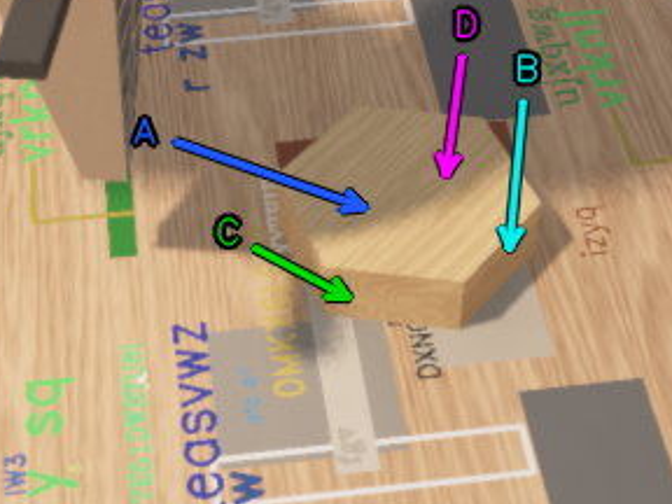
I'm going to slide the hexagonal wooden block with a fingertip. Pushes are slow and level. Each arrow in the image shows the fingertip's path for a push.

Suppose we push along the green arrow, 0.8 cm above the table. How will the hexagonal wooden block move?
It slides, and turns counterclockwise by about 20° (seen from above).

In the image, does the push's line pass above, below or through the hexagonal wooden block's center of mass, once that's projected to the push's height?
Below it

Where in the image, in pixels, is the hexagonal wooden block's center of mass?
(405, 213)

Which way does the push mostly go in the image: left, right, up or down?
right

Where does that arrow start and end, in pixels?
From (255, 248) to (347, 297)
